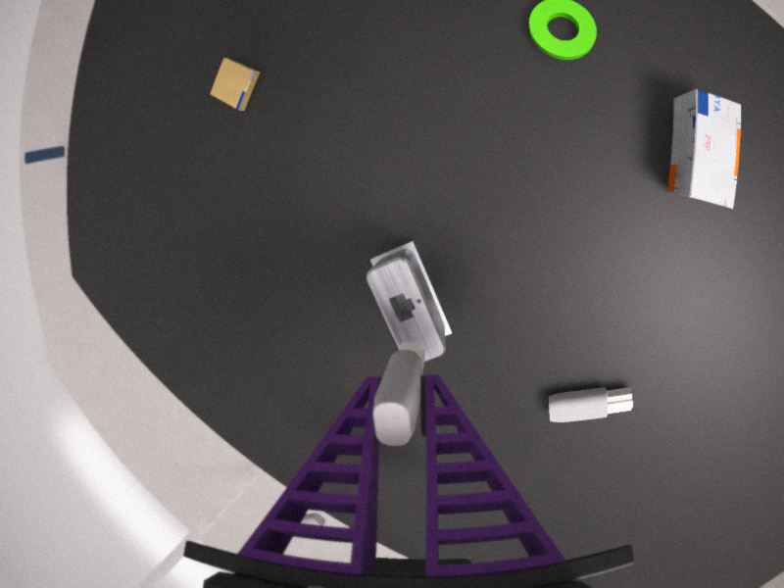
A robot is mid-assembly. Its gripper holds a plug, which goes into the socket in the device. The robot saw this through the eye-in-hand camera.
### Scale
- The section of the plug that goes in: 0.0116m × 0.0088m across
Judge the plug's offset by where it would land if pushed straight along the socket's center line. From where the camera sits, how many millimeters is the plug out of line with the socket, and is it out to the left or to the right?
9 mm, to the right

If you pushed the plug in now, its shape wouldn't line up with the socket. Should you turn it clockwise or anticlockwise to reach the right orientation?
Turn it anticlockwise.

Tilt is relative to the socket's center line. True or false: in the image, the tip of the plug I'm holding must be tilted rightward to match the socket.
False

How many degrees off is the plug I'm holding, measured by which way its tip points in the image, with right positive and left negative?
2°

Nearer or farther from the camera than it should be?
farther

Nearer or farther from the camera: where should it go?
nearer

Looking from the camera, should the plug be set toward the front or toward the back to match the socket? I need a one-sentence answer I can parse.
It should be set toward the front.
